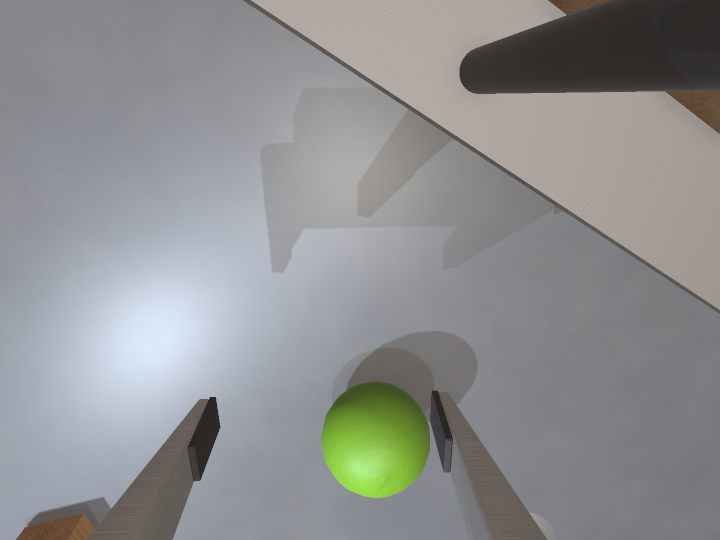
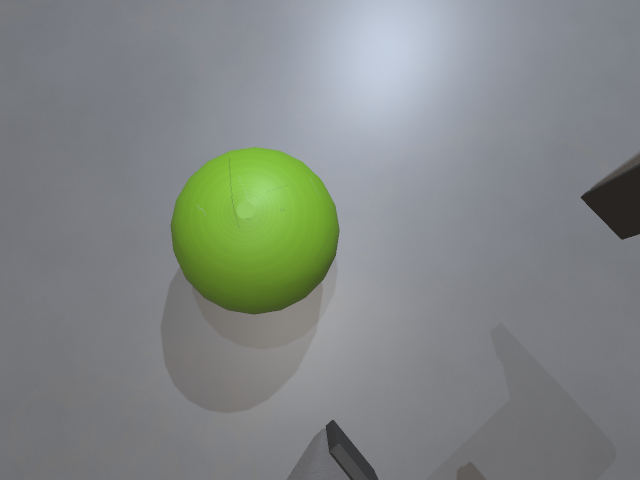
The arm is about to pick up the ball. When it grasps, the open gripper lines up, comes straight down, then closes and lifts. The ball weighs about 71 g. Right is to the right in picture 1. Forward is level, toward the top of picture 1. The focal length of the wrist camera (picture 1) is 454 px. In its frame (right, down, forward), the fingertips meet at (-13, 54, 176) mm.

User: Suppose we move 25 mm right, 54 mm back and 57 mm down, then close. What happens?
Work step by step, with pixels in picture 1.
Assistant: Open fingertips: (302, 424) and (450, 419)
Their height above the table: 33 mm
Way in: clear.
The fingers overlap it by 27 mm from their tips.
Width at the pads: 58 mm
Once gripped, the pads press on it about 15° from head-on.
Weight: about 71 g
Center of mass: (375, 437), 13 mm horizontally from the middle of where it's gripped
The pads can hold that.
Answer: It's held firmly, and lifts cleanly.

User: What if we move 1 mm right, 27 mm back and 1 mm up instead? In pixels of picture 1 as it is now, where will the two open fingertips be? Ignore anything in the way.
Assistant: (228, 469) and (430, 462)

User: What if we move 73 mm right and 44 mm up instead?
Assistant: (425, 501) and (693, 491)

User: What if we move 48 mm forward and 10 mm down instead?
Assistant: (210, 286) and (432, 281)

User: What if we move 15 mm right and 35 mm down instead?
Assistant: (272, 361) and (449, 356)
